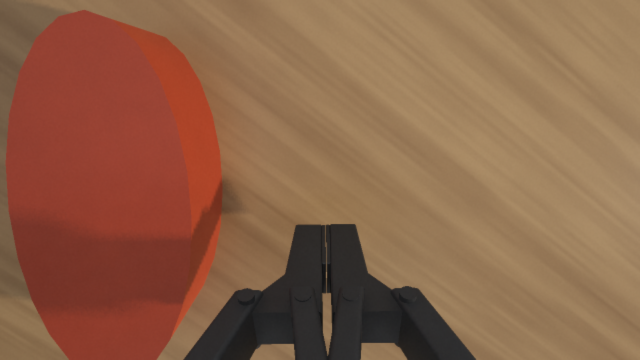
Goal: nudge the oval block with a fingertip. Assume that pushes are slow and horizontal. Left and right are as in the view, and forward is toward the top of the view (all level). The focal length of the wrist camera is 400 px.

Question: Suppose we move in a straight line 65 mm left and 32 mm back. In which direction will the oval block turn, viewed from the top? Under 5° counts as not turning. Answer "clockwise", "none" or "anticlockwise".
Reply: clockwise

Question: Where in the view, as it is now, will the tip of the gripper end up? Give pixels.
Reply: (148, 321)
